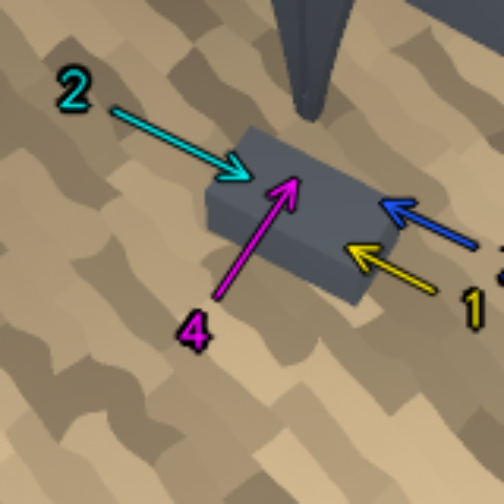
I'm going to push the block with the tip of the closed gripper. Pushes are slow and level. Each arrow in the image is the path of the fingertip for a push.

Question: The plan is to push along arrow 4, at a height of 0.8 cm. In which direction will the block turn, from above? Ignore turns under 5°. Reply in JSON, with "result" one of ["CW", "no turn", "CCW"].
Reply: {"result": "CW"}
